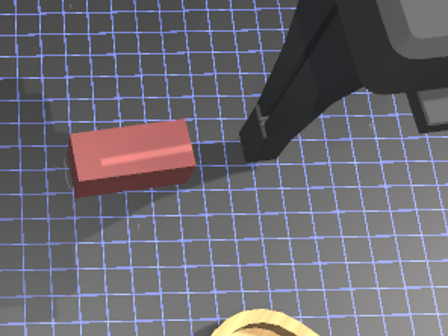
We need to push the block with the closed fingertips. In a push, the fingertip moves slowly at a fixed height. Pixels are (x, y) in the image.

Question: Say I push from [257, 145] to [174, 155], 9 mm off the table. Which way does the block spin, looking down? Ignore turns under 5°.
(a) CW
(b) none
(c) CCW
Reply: b

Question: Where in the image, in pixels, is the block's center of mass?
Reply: [129, 159]
